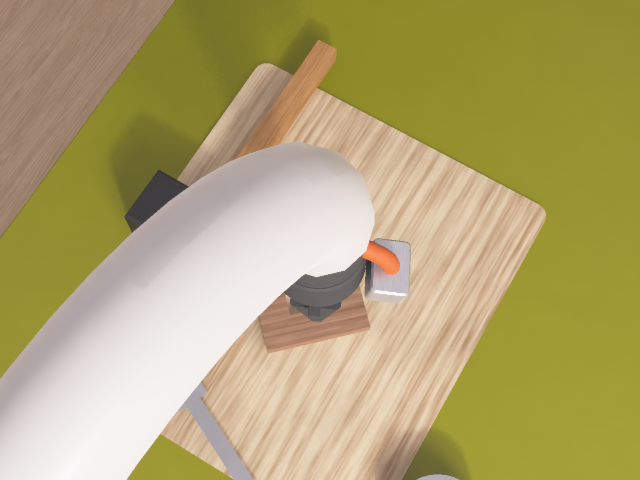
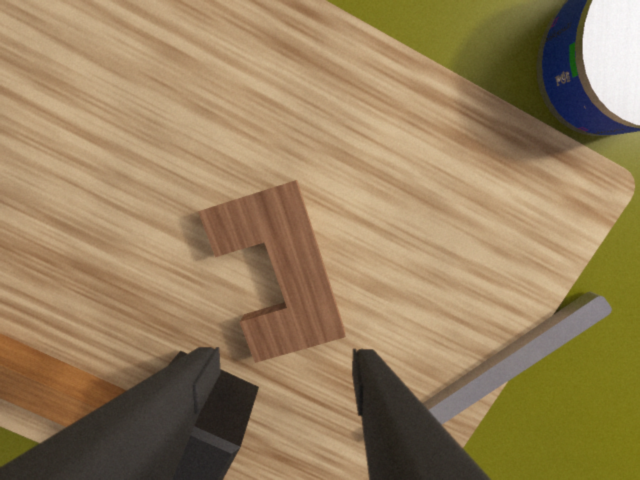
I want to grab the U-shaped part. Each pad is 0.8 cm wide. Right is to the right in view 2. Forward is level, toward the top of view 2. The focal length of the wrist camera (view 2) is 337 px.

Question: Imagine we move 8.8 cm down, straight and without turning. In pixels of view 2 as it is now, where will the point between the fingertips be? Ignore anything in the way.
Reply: (303, 273)

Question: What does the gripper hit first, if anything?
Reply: Nothing

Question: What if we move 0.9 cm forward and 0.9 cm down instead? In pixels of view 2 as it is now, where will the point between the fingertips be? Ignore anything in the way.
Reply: (288, 316)

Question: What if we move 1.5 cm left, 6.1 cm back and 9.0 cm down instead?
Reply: (279, 374)
